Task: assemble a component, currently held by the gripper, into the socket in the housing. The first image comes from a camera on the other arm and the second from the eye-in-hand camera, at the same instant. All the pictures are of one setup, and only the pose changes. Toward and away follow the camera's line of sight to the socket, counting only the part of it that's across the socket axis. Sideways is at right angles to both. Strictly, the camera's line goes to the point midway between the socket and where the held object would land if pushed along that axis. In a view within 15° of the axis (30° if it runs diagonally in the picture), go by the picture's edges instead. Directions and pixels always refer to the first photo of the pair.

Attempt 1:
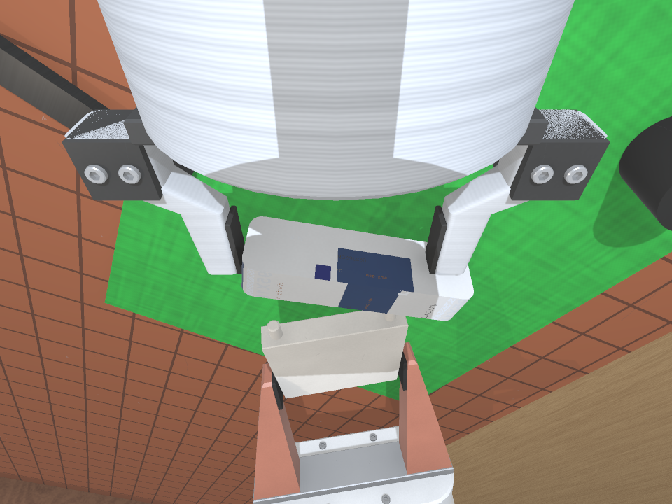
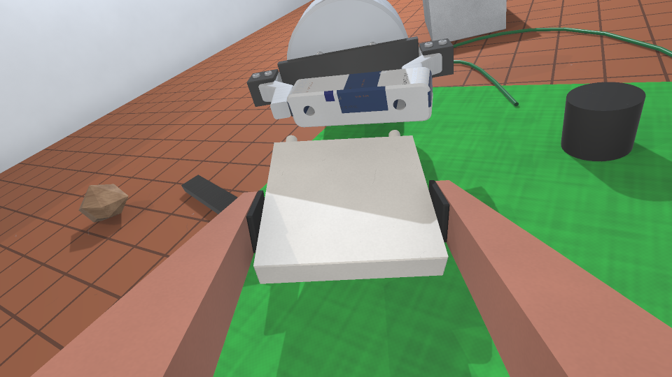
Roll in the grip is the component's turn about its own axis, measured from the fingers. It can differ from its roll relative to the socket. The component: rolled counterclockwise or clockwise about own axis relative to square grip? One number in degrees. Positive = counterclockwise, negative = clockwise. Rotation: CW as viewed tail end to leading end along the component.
-0.8

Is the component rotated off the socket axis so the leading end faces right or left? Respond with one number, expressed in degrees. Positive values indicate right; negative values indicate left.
-13.8

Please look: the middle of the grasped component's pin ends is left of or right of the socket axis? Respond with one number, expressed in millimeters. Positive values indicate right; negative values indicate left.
0.0

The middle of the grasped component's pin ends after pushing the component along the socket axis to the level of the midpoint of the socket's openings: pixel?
(345, 284)

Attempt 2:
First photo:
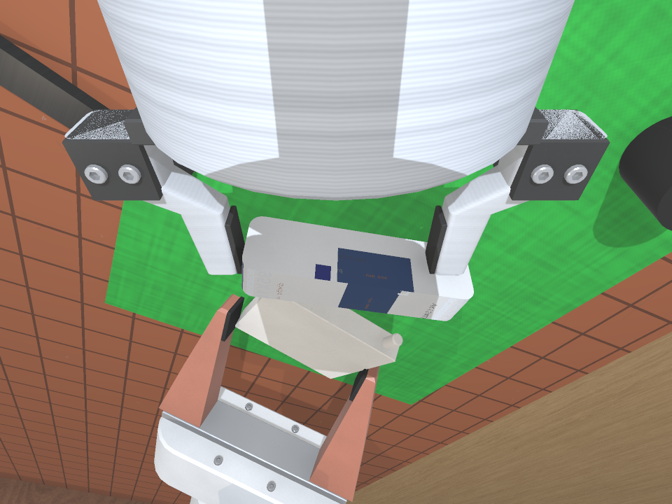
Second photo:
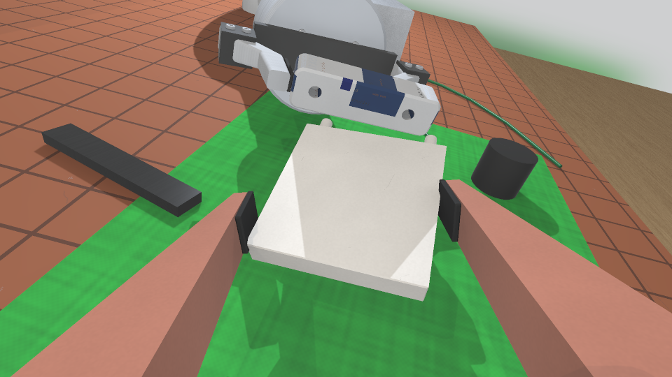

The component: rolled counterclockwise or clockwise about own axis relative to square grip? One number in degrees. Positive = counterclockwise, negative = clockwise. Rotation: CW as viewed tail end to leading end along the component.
-1.6

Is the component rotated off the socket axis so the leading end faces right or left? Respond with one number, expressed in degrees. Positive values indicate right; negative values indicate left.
17.6

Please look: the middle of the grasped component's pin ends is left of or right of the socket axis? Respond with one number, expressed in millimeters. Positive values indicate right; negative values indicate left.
5.2

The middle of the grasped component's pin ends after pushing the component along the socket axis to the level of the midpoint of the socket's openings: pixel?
(362, 285)

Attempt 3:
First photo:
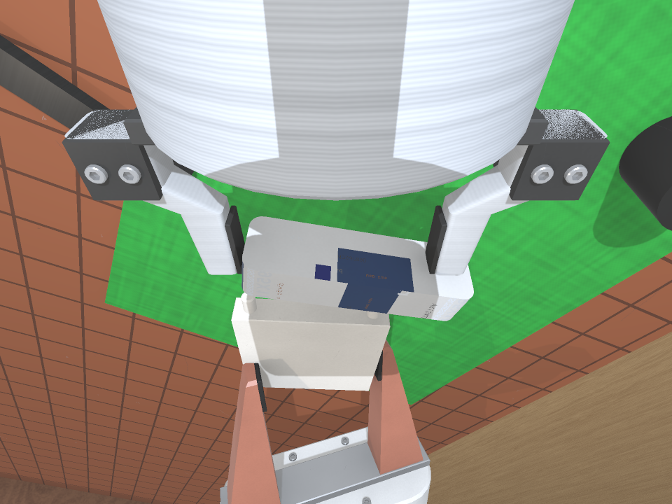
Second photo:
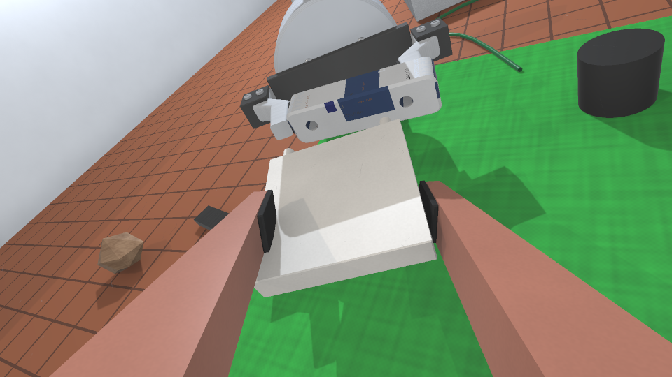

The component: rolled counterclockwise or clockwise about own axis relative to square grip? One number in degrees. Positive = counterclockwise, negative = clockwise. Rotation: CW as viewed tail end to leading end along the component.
17.1

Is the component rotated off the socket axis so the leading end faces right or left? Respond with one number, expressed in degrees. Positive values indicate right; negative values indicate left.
-8.7

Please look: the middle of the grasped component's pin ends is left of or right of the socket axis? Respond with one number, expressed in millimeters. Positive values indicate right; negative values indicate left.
-9.5

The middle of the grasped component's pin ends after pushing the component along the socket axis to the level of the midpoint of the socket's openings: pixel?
(318, 280)

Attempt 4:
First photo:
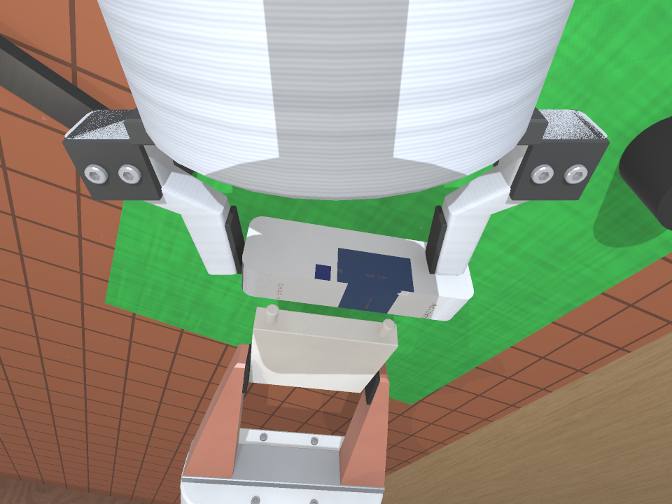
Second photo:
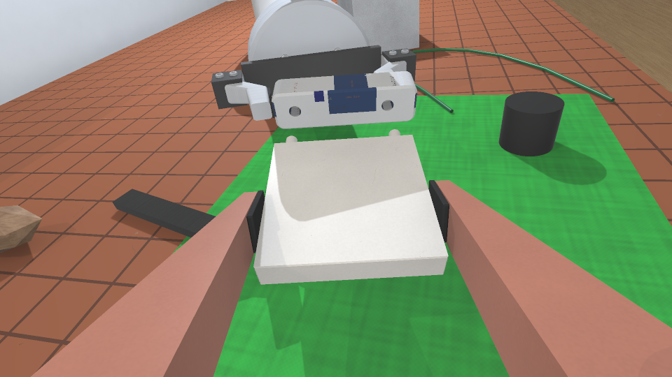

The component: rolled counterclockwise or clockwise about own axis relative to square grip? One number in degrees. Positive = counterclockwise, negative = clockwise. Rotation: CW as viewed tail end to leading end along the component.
0.0

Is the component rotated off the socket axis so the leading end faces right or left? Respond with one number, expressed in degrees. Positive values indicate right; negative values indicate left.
0.0

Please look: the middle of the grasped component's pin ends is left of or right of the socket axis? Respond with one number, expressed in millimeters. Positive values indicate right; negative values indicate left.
0.0

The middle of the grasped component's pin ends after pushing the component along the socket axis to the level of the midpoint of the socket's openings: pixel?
(345, 284)

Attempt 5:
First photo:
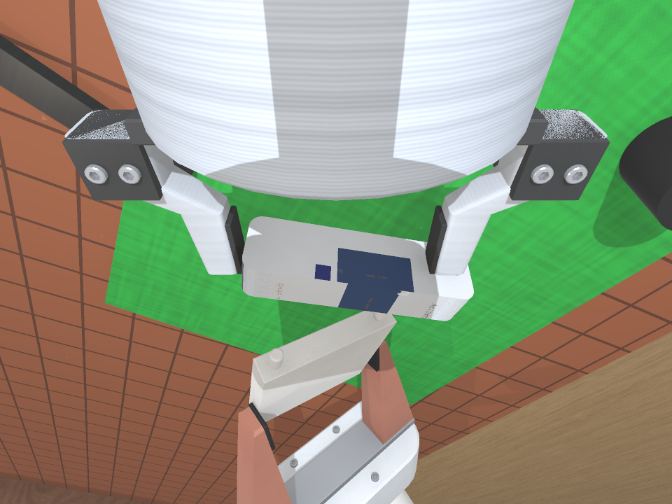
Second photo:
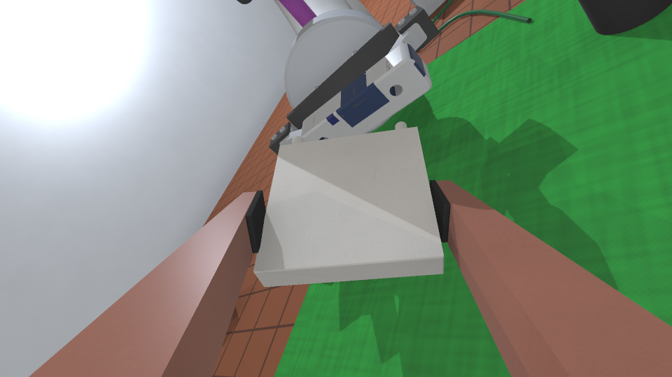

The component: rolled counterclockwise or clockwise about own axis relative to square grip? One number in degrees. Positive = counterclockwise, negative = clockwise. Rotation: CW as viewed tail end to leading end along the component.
7.8

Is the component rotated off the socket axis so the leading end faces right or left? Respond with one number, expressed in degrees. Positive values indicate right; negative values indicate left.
0.0

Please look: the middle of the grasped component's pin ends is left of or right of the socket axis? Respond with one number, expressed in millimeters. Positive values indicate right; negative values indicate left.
2.8

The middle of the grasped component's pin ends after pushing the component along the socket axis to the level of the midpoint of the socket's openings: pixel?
(346, 303)

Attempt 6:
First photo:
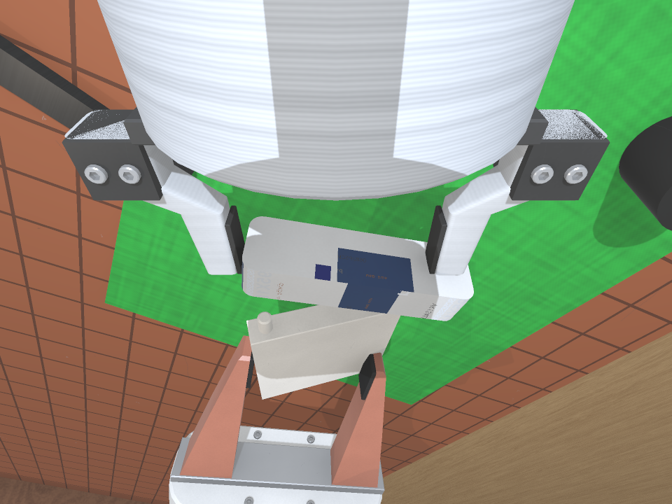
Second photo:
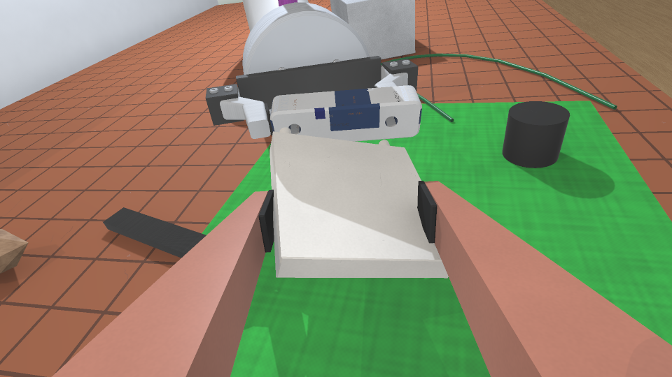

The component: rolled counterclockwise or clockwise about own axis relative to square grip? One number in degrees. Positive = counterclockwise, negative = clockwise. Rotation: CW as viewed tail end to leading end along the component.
-18.3

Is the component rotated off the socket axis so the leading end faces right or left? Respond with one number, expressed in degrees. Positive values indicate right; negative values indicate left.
-6.5

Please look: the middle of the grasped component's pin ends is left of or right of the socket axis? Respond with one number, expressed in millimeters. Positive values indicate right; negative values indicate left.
-3.2

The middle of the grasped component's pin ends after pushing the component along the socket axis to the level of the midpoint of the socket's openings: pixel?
(335, 286)
